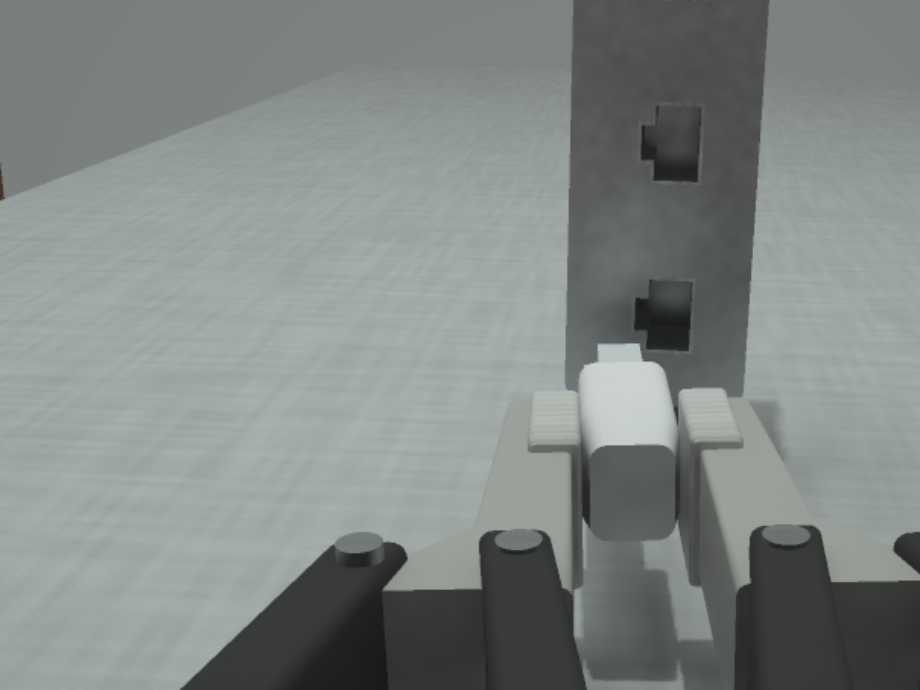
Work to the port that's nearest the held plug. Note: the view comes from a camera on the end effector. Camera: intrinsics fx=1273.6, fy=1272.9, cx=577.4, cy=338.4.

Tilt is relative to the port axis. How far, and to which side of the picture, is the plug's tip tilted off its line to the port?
6° to the left
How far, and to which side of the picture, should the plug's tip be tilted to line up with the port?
6° to the right
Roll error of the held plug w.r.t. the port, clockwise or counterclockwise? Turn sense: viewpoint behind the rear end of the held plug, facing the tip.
Counterclockwise
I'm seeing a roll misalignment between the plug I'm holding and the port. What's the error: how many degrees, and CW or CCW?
2° CCW
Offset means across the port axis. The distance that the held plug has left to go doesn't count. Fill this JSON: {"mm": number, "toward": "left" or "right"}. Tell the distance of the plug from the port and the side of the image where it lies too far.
{"mm": 7.0, "toward": "left"}
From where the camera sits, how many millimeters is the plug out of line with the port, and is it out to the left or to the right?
7.0 mm, to the left
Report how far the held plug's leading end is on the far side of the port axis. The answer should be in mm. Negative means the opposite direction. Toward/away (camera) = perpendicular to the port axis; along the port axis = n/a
6.6
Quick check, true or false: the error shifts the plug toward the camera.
False
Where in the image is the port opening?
(669, 315)
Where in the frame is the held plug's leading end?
(618, 378)
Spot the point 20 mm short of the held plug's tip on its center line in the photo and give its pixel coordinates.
(624, 422)
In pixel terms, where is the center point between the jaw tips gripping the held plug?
(629, 458)
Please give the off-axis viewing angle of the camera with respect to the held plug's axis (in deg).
19
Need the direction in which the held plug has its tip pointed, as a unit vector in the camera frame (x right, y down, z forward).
[-0.01, -0.29, 0.96]
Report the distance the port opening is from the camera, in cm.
21.7 cm
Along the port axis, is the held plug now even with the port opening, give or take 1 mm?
No
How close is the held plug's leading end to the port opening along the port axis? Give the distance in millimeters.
16.7 mm
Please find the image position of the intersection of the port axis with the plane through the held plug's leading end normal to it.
(667, 344)
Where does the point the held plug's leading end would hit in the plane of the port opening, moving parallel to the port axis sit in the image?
(624, 347)
